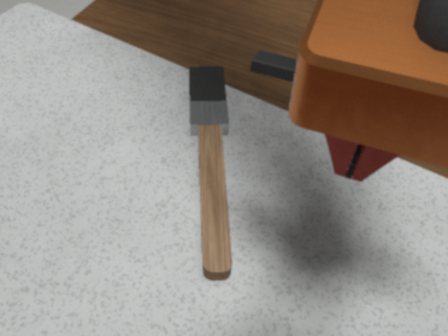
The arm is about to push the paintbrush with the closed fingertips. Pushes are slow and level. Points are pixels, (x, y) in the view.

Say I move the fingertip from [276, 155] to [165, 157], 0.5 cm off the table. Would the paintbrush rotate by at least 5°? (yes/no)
yes
